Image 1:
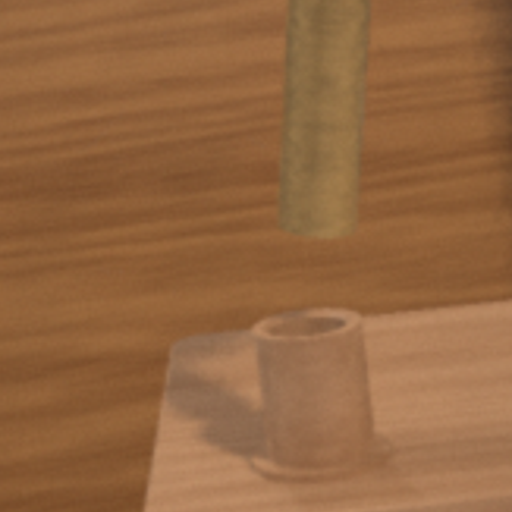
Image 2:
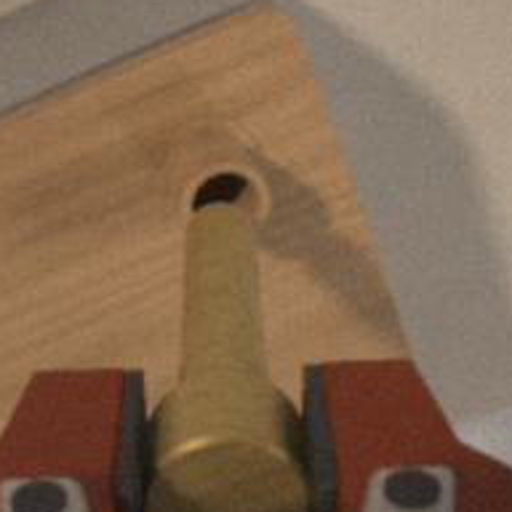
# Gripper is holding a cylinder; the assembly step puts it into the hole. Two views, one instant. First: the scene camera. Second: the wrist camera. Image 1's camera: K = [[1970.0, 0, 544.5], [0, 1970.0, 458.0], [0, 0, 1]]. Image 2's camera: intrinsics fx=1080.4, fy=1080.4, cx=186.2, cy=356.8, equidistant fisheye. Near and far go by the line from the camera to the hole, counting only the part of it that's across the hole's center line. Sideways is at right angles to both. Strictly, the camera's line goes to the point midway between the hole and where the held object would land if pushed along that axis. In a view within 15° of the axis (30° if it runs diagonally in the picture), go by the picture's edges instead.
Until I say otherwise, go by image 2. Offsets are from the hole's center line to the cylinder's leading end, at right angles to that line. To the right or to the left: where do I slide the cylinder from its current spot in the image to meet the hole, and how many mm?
To the right, 3 mm
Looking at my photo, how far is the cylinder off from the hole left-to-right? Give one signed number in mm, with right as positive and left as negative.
-3 mm
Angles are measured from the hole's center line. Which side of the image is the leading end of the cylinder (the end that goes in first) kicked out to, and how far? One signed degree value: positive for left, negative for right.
-9°
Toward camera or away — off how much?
2 mm toward the camera.
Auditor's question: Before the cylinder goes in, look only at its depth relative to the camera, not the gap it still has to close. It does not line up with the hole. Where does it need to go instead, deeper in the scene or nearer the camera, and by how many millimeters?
Deeper in the scene, 2 mm
